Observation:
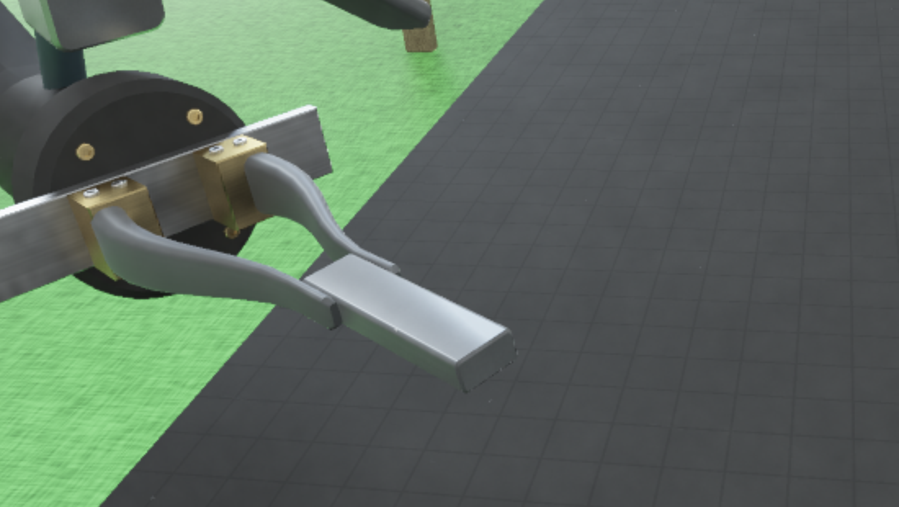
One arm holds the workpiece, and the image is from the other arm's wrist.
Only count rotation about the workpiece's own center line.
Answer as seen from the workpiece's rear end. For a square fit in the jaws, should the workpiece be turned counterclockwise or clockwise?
Counterclockwise
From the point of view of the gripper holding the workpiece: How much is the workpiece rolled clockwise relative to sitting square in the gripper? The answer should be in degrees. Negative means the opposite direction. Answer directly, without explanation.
4.9
